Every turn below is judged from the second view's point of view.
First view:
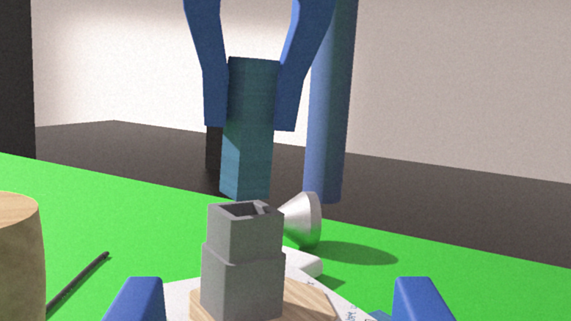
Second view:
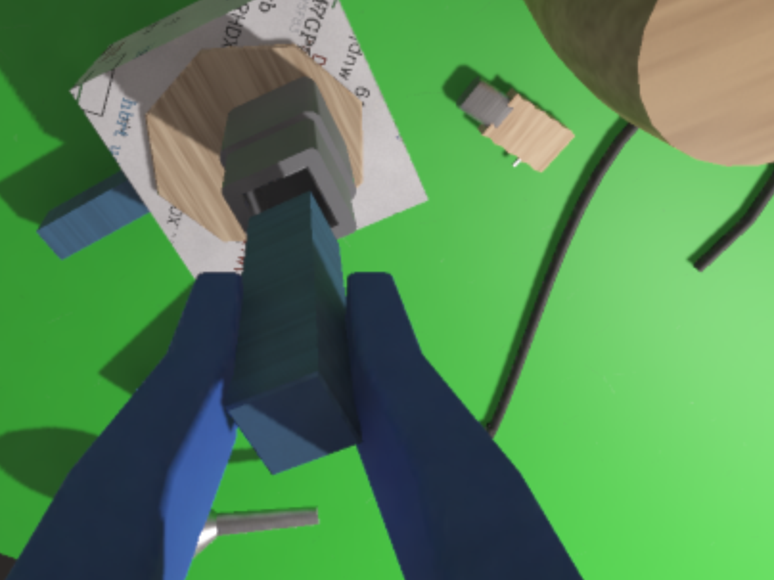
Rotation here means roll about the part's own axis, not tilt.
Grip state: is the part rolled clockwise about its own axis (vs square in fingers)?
no

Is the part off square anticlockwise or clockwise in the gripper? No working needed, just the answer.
anticlockwise

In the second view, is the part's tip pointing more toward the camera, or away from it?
away
